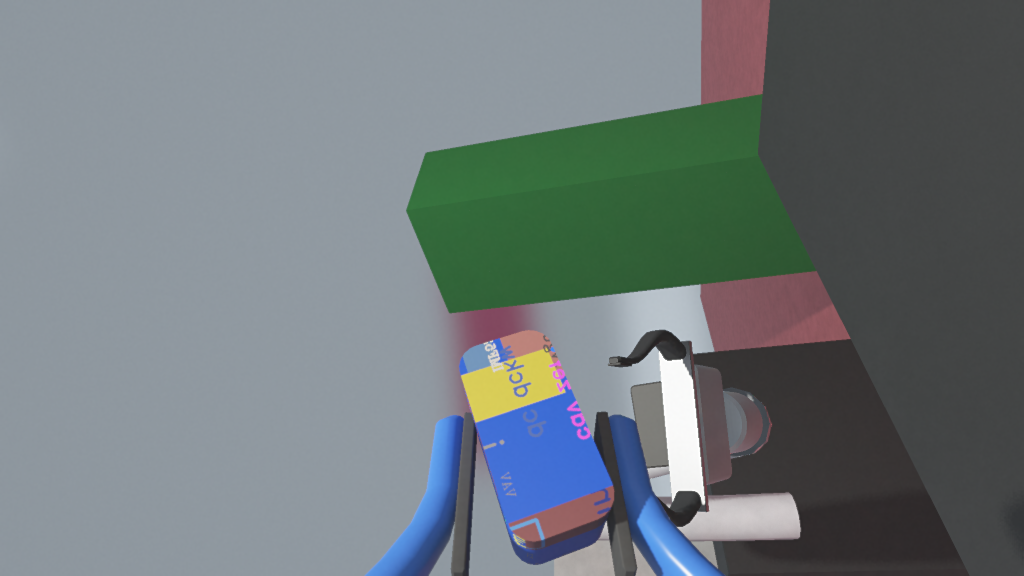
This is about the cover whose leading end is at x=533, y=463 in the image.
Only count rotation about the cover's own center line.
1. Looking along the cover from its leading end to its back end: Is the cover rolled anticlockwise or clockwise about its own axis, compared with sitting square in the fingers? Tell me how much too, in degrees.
Clockwise, 18°
